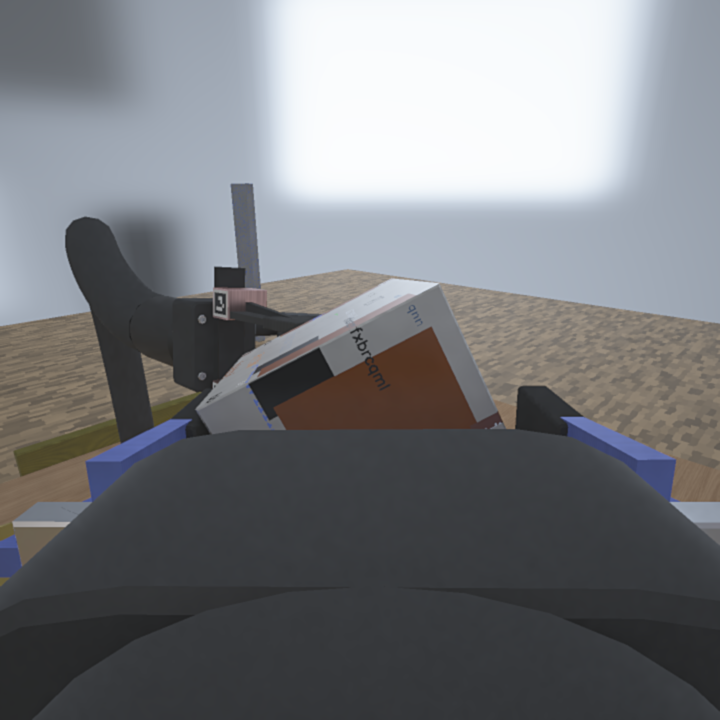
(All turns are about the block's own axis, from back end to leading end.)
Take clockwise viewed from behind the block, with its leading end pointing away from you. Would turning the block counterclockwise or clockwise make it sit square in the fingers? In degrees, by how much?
26 degrees clockwise

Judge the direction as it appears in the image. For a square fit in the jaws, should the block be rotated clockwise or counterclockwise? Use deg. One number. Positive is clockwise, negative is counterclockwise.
26

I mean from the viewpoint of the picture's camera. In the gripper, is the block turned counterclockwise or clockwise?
Counterclockwise

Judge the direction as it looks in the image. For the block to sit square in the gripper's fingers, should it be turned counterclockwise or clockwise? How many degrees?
26 degrees clockwise
